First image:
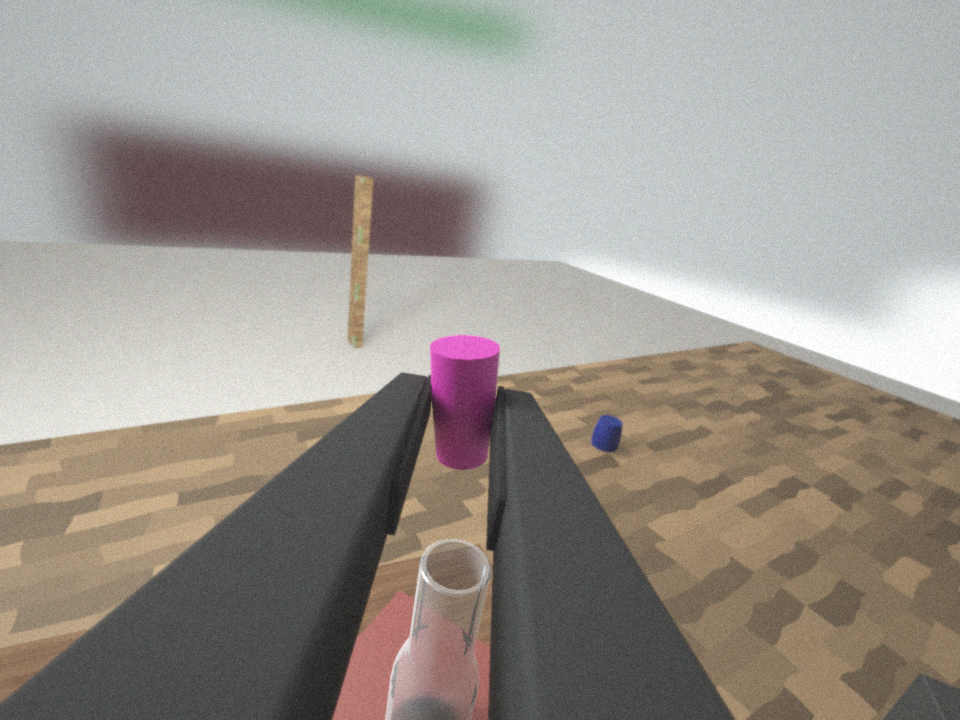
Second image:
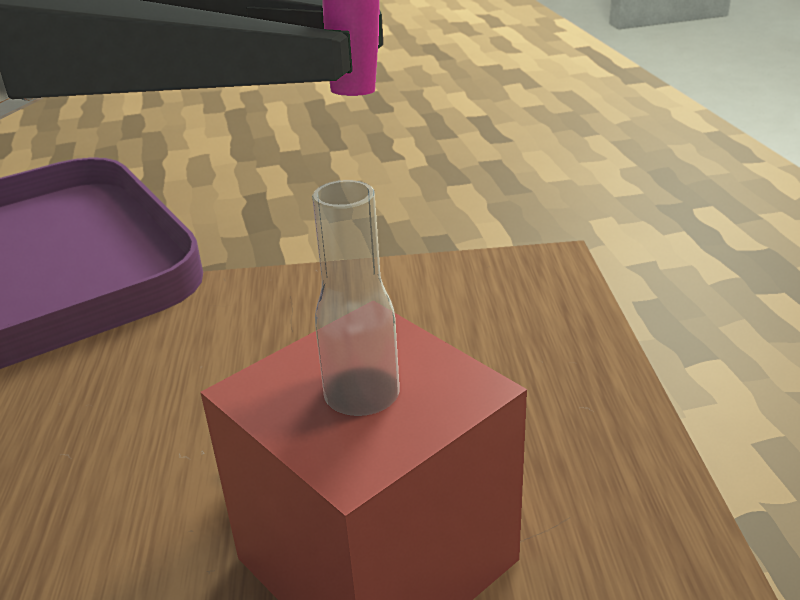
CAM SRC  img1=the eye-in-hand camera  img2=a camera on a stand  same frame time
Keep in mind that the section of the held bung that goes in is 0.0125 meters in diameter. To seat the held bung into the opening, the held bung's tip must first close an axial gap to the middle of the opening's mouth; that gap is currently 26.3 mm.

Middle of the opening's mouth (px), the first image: (456, 564)
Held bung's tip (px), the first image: (461, 454)
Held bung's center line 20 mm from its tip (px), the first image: (464, 365)
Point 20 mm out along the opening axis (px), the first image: (469, 492)
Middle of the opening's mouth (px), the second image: (343, 192)
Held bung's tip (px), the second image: (352, 90)
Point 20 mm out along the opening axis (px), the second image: (336, 118)
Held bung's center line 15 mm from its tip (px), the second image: (351, 25)
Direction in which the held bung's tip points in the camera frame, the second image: [0.00, 0.89, 0.46]
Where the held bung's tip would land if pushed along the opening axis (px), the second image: (360, 190)
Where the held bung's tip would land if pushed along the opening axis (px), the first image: (445, 550)
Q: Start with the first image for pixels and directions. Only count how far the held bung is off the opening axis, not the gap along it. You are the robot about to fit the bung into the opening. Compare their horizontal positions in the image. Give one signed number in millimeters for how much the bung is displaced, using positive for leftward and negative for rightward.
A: +2.8 mm
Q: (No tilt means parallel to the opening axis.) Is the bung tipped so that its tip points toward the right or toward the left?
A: Its tip points toward the right.
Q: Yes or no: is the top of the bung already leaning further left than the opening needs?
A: yes
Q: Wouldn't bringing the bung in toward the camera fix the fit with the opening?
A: Yes
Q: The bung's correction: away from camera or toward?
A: Toward the camera.
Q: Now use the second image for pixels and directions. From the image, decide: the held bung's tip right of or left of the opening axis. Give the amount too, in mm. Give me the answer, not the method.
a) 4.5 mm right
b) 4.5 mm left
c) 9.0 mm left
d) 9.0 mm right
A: a
